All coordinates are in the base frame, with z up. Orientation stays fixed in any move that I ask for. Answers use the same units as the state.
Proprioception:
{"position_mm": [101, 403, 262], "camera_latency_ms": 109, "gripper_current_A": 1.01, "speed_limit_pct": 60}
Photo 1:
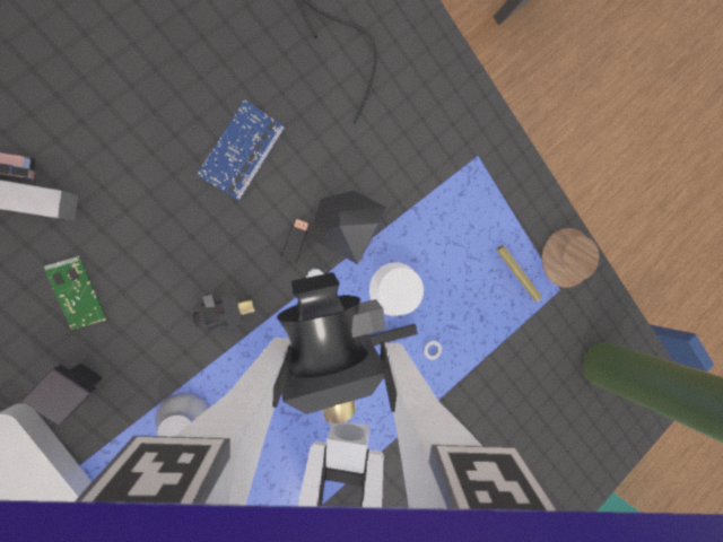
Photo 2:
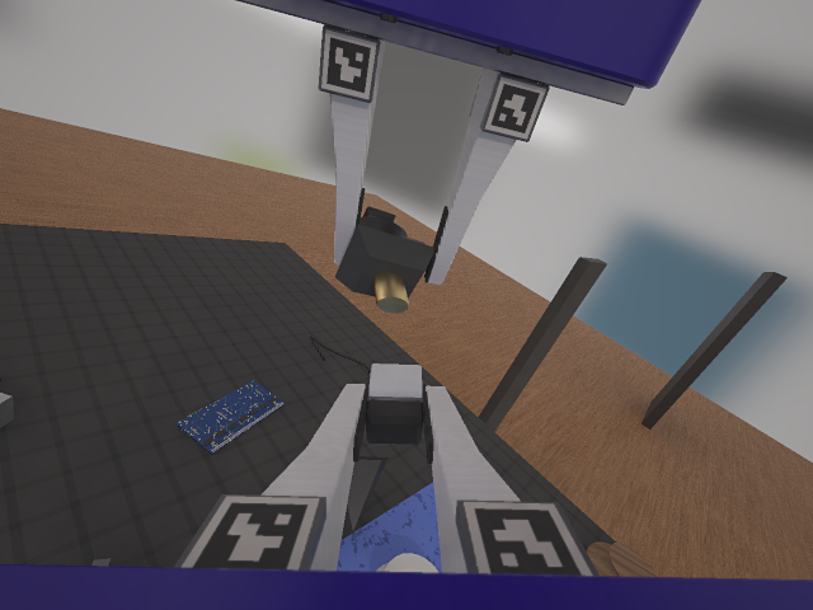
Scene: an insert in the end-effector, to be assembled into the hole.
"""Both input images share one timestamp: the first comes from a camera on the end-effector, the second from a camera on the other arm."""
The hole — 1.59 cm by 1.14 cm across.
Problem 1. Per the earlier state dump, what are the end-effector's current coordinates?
[101, 403, 262]
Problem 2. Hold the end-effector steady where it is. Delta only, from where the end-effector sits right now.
[0, 0, 0]
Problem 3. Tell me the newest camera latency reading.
109 ms
